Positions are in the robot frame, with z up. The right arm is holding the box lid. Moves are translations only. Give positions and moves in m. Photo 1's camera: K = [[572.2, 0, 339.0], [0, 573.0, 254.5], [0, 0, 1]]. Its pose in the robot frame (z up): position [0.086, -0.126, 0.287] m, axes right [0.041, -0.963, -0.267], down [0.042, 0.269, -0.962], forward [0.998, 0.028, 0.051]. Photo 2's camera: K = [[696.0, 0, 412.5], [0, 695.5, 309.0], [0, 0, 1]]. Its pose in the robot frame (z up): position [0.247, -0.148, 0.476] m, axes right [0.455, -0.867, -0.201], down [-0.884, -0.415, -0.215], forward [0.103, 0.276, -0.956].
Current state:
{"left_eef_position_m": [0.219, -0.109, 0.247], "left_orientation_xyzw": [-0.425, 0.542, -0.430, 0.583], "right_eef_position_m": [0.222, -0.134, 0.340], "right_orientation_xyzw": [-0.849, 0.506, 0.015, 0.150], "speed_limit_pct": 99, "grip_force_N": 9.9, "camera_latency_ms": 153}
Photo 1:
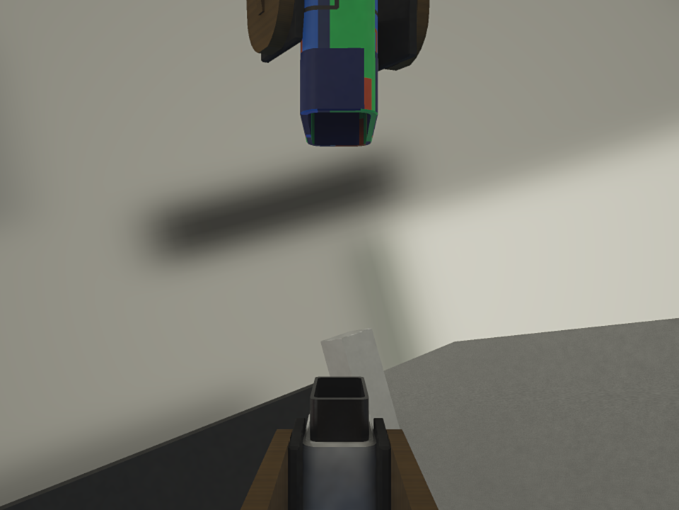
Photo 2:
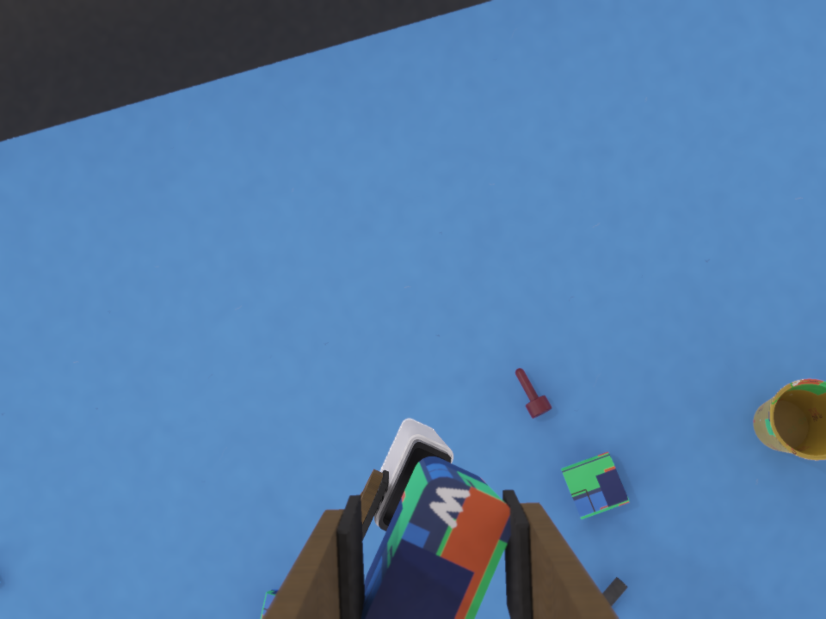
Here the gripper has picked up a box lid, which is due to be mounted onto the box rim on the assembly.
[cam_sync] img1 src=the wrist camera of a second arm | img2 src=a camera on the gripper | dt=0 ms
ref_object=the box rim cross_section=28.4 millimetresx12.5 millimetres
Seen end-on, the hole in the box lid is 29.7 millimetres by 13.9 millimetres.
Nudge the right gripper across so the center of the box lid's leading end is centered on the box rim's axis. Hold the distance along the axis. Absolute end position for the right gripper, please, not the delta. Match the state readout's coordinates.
[0.222, -0.134, 0.340]
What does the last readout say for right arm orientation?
[-0.849, 0.506, 0.015, 0.150]
